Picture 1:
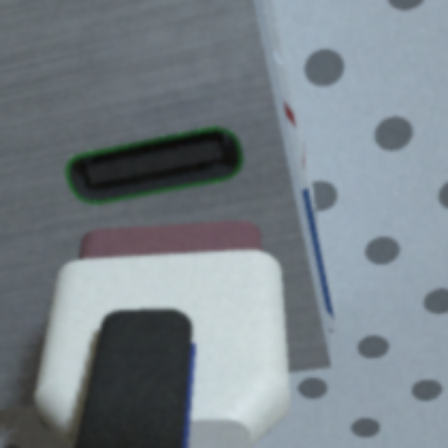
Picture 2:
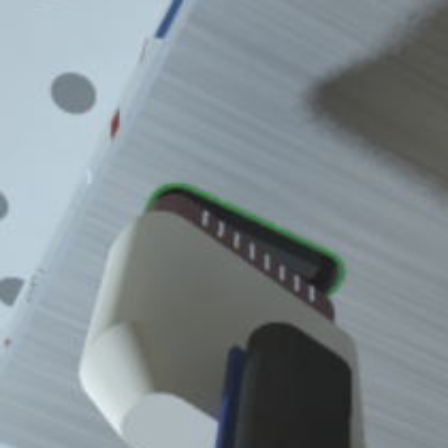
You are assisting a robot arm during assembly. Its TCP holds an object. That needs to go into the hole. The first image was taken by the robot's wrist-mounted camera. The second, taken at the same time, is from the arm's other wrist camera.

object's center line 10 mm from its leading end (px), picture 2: (237, 312)

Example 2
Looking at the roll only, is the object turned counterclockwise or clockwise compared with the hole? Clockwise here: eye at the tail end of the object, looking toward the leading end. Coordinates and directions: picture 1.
clockwise

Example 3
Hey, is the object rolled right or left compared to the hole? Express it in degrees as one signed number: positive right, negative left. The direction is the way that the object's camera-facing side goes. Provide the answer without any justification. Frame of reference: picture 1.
10
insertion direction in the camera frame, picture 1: [0.11, -0.67, 0.73]
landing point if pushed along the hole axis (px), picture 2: (245, 205)

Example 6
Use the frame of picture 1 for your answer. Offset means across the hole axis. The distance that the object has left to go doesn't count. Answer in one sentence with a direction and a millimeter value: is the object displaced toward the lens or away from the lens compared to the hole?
It is displaced 4 mm away from the lens.

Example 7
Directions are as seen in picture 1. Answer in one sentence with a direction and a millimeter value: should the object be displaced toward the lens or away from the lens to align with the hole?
It should be displaced 4 mm toward the lens.
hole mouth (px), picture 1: (152, 167)

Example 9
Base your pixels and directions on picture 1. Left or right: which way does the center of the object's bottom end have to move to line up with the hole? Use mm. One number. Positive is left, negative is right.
5

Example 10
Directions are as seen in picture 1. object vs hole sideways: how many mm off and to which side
5 mm, right
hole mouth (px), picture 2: (246, 245)
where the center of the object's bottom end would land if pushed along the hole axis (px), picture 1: (180, 194)
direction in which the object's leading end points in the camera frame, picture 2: [0.03, -0.59, 0.81]
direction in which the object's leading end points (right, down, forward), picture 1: [0.04, -0.74, 0.67]
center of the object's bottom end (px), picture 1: (171, 243)

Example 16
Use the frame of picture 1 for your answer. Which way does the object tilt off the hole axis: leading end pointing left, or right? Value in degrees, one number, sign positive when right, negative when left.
-5

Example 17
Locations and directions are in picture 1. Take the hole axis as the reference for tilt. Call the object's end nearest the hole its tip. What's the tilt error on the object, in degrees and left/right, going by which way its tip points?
5° left
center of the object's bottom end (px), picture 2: (240, 269)

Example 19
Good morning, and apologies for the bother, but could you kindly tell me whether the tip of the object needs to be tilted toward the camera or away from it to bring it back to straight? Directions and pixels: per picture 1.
Away

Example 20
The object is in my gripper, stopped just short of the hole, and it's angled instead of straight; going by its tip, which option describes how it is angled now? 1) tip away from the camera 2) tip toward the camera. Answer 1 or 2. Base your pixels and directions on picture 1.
2
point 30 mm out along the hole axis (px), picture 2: (234, 392)

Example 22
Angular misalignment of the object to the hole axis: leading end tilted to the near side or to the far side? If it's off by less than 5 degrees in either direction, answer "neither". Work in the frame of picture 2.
far side

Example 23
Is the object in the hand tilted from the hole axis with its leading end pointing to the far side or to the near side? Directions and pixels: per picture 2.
far side
